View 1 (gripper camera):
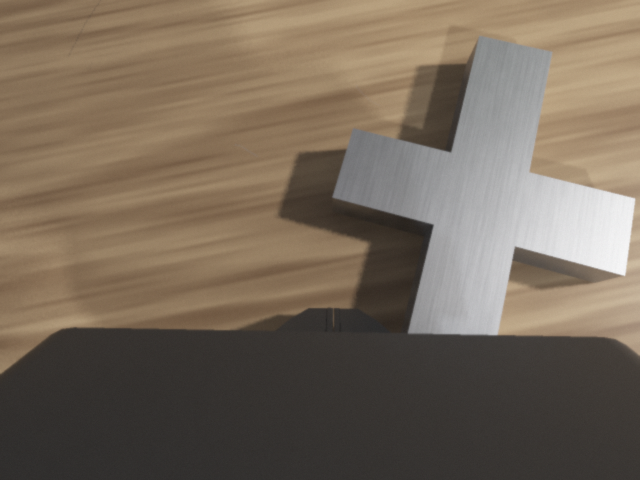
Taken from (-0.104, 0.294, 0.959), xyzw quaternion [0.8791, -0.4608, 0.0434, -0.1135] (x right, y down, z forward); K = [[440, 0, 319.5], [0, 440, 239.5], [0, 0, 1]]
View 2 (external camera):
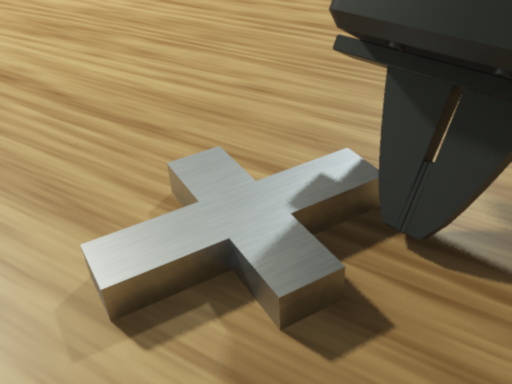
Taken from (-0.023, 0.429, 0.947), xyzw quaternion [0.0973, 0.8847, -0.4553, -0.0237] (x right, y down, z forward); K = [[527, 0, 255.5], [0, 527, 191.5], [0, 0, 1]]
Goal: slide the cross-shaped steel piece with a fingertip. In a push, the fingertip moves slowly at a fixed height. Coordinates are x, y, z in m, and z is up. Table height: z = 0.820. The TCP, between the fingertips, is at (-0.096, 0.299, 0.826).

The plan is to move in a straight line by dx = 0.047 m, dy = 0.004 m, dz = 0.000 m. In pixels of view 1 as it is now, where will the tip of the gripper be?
(406, 190)

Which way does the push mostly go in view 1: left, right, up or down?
up

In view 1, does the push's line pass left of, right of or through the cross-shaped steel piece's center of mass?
Left of it

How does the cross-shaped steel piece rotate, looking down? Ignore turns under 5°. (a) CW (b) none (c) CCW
a

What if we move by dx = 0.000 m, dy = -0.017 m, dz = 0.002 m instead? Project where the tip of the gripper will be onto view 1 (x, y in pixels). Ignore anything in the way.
(380, 350)

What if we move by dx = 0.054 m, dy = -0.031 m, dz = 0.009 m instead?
(526, 223)
